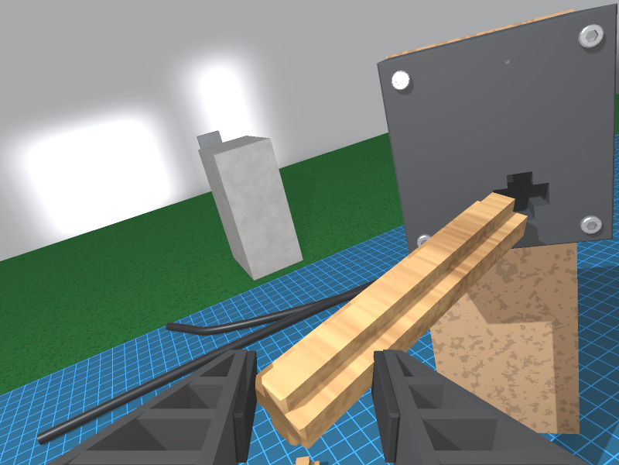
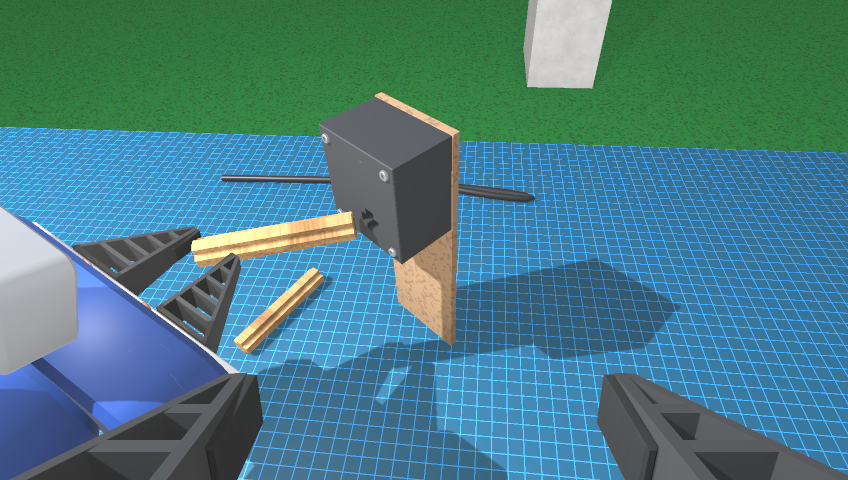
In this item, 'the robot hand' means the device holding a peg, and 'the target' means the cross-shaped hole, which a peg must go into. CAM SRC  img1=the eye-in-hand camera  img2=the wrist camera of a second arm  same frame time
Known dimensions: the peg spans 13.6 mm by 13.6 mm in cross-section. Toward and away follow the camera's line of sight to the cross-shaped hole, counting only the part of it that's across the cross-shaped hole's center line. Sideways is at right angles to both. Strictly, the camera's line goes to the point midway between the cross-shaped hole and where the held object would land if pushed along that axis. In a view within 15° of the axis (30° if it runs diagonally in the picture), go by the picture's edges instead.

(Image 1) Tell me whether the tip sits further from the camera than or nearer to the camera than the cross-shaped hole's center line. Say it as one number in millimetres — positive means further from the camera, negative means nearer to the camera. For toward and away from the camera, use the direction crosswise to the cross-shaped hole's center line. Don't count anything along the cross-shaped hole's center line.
0.6

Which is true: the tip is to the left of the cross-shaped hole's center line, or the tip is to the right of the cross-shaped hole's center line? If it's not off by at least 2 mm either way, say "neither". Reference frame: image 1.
Left

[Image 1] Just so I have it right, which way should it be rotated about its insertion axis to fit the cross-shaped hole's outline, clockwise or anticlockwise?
Anticlockwise

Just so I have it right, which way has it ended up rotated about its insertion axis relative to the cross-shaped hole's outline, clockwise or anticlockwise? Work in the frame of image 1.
Clockwise

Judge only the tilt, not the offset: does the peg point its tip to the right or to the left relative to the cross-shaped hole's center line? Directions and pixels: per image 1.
Right

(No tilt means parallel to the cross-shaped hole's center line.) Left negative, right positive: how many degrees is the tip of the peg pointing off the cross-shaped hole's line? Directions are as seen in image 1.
33°
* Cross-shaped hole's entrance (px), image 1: [520, 197]
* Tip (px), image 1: [501, 216]
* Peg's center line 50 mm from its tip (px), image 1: [384, 319]
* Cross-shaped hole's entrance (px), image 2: [370, 221]
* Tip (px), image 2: [354, 225]
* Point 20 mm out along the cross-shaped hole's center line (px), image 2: [338, 241]
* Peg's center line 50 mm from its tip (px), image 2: [256, 242]
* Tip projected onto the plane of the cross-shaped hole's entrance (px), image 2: [363, 219]
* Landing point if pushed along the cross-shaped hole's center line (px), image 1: [498, 209]

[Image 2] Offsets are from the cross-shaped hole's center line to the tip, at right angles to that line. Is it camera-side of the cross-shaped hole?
No.

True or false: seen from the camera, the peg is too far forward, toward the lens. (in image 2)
False
